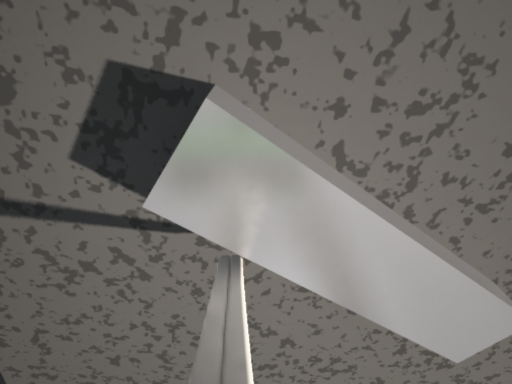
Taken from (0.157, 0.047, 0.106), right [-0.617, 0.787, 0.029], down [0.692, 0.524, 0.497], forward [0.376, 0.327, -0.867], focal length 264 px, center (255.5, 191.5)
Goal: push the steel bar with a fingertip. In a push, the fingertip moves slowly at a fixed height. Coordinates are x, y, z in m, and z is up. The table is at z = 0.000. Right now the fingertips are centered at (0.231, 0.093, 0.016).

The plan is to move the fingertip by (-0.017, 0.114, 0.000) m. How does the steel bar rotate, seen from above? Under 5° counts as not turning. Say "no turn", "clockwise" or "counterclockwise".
no turn
